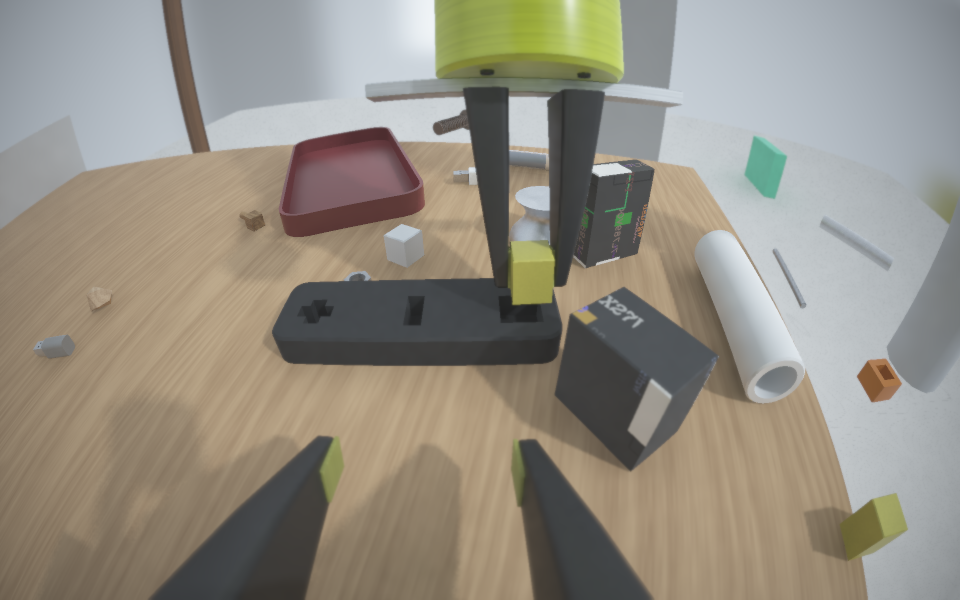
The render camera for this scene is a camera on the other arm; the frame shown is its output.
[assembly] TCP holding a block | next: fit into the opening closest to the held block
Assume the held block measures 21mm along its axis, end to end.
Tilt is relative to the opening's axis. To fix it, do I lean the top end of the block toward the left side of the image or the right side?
Right side
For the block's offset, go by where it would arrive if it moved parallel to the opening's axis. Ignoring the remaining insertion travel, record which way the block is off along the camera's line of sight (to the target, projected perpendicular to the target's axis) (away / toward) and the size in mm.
Away, 2.7 mm
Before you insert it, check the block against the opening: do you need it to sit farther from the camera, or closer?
Closer
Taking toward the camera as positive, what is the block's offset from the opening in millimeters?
-2.7 mm
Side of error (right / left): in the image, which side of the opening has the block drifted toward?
Right
